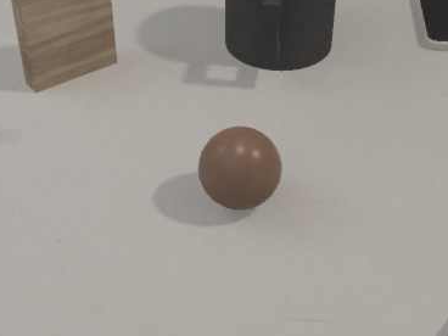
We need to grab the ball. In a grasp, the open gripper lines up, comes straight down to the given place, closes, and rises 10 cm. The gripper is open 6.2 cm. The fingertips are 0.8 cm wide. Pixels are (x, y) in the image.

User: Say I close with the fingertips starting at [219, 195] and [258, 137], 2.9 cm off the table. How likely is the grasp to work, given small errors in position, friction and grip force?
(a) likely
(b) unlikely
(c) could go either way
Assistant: a
